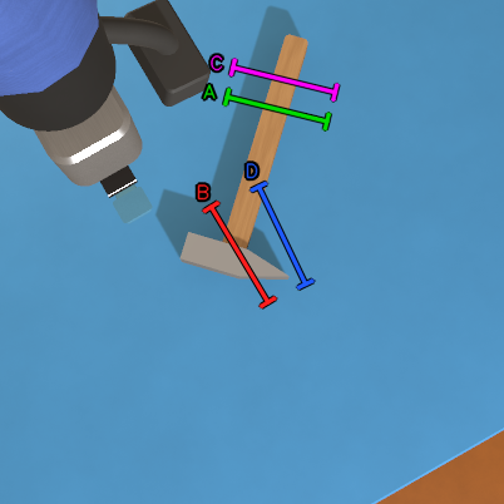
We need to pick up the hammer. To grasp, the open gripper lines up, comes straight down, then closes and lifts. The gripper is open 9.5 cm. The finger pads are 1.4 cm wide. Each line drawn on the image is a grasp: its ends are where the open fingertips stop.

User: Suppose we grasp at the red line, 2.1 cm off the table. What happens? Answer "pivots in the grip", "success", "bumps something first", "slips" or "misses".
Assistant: success
